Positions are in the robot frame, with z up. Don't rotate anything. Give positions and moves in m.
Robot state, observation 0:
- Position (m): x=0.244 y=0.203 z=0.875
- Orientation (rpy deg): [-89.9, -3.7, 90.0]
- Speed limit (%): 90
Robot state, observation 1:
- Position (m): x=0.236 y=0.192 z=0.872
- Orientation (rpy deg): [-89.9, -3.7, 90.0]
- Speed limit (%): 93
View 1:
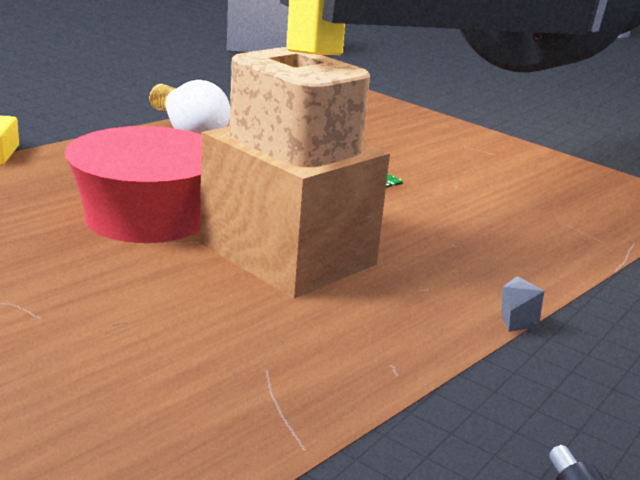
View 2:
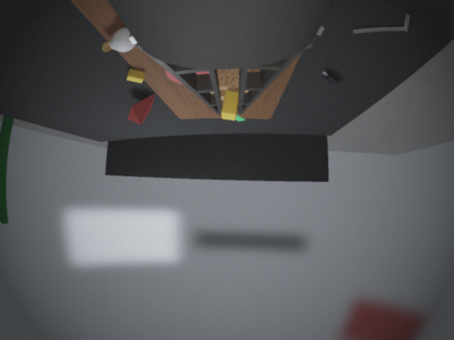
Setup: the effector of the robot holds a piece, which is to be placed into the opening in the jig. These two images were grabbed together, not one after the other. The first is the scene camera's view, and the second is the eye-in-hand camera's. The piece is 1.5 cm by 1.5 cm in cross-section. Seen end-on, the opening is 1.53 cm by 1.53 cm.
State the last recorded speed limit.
93%
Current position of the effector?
x=0.236 y=0.192 z=0.872
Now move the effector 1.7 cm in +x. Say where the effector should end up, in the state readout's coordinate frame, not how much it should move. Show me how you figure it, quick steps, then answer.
Now at x=0.236 y=0.192 z=0.872
Move by x=0.017 y=0.000 z=0.000
x: 0.236 + 0.017 = 0.253
y: 0.192 + 0.000 = 0.192
z: 0.872 + 0.000 = 0.872
Answer: x=0.253 y=0.192 z=0.872
